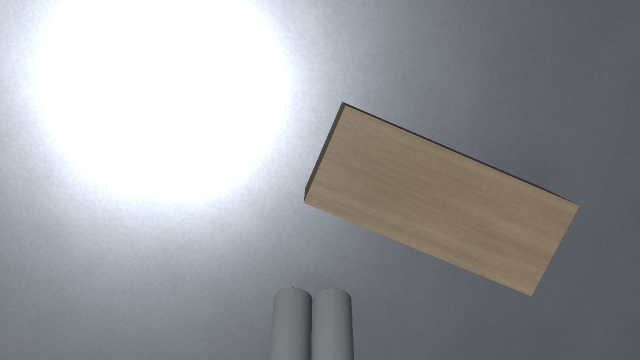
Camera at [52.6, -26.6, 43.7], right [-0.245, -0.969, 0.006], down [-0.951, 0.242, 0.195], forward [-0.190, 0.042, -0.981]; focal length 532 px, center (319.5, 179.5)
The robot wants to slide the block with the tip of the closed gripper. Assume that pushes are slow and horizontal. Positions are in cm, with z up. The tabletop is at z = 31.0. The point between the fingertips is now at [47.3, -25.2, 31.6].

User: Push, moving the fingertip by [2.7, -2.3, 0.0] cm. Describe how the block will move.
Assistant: It slides, and turns clockwise by about 30° (seen from above).

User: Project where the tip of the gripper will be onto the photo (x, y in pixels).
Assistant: [380, 175]

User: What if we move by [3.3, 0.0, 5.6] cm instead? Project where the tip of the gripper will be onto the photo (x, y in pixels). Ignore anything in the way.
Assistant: [245, 252]
